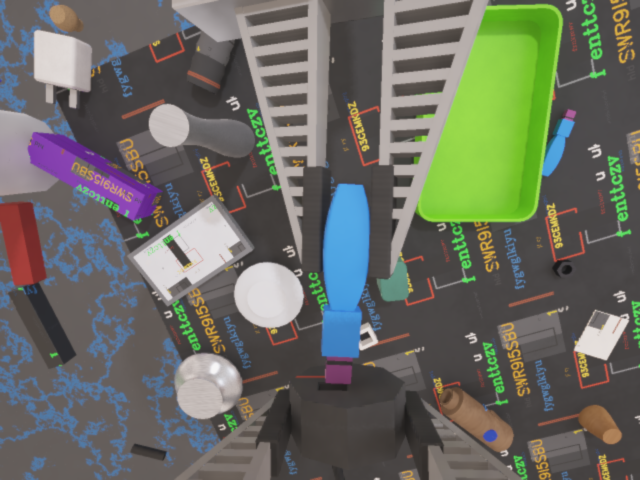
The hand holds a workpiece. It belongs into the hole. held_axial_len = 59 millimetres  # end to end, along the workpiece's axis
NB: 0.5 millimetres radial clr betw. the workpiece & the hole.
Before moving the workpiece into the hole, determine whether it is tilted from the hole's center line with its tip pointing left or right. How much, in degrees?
Left, 5 degrees

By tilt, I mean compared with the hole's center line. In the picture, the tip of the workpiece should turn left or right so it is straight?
right

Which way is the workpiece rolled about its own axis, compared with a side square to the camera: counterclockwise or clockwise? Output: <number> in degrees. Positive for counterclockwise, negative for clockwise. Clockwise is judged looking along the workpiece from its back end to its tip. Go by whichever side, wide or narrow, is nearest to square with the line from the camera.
7

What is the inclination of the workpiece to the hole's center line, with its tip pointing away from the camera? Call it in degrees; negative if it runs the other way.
6

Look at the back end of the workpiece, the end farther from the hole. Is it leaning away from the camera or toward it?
Toward it

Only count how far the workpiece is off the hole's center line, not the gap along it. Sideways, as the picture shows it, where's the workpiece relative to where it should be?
Too far right

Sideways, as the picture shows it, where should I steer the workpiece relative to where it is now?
Further left

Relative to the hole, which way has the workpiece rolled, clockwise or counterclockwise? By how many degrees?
Counterclockwise, 6 degrees

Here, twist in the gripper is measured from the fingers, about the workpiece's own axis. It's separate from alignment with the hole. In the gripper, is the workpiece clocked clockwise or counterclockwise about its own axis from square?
Counterclockwise

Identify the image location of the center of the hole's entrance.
(332, 386)

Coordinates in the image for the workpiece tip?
(337, 379)

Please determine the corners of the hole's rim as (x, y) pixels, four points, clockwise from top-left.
(319, 382), (346, 382), (347, 390), (318, 389)

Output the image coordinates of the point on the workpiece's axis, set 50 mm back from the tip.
(348, 216)

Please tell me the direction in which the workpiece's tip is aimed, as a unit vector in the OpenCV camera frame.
[-0.06, 0.99, 0.09]

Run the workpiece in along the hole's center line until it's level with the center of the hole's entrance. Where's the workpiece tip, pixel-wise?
(337, 387)

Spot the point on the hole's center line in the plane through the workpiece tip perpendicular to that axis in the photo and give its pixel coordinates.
(332, 379)

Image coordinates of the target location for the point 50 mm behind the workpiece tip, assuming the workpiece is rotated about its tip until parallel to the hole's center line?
(334, 216)
